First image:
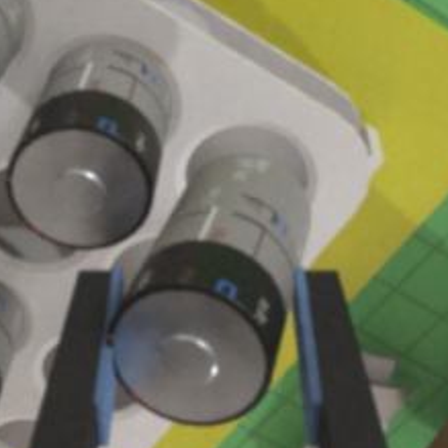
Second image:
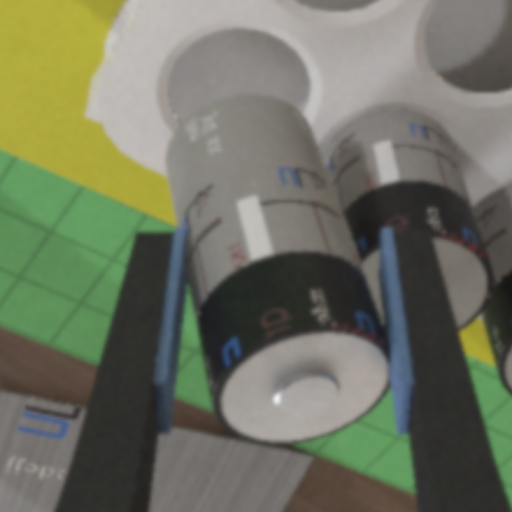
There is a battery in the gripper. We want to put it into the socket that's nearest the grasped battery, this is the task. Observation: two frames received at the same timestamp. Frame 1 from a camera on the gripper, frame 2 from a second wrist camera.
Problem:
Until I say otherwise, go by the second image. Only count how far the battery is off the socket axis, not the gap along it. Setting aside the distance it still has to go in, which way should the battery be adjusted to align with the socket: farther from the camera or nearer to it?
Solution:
Nearer

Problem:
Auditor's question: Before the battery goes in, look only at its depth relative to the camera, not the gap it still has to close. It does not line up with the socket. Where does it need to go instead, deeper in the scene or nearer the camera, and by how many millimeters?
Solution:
Nearer the camera, 2 mm

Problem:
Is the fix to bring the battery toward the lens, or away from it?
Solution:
Toward the lens, 2 mm.

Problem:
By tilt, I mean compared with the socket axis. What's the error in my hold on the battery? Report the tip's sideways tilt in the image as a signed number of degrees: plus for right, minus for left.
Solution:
-9°

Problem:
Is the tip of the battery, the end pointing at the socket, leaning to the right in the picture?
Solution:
No

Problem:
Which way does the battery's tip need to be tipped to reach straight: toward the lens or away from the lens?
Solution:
Away from the lens, by 6°.

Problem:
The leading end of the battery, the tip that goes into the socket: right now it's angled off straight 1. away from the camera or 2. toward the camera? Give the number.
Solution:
2
